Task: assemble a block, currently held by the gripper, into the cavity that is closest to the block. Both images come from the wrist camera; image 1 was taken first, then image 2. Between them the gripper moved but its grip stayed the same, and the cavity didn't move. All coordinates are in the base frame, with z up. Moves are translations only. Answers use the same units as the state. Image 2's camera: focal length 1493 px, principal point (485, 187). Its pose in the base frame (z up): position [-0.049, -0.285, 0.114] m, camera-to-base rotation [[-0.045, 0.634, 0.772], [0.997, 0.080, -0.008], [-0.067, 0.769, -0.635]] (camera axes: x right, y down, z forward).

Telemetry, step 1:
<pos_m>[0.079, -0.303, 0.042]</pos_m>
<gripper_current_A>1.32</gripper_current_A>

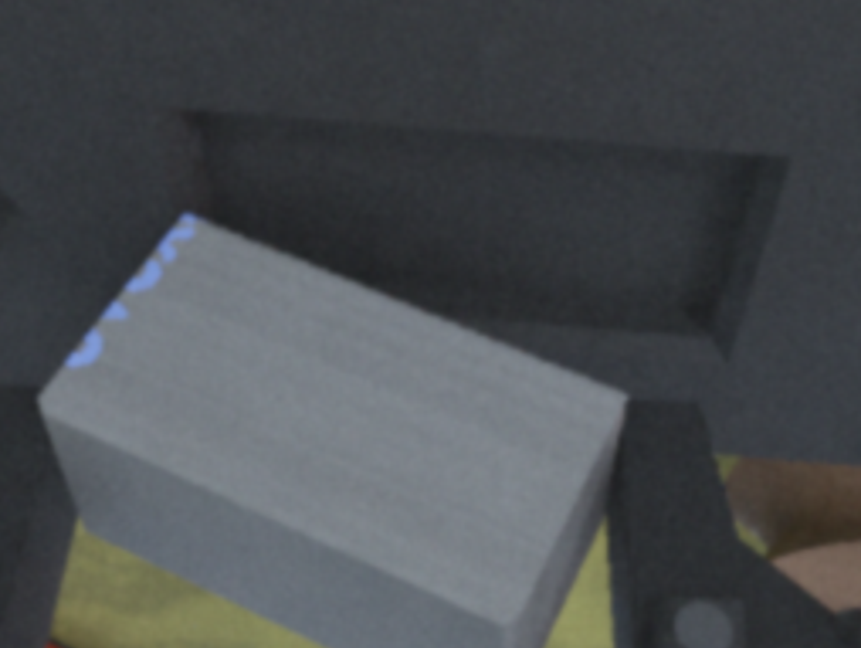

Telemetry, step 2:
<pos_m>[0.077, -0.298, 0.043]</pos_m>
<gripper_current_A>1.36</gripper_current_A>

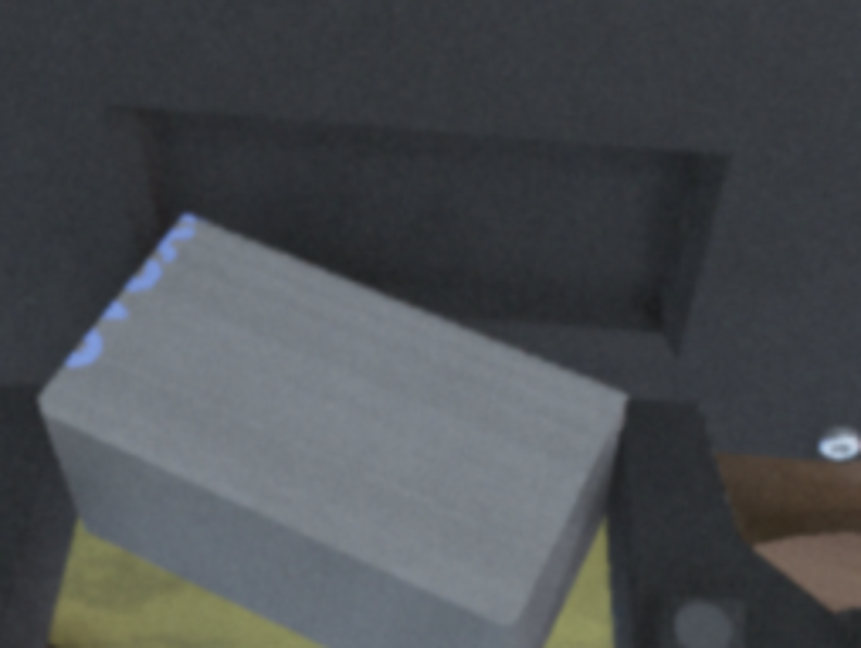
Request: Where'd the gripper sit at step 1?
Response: [0.079, -0.303, 0.042]
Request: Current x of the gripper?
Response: 0.077
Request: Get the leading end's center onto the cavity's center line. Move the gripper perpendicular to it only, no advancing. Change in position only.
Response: [-0.007, 0.000, 0.000]
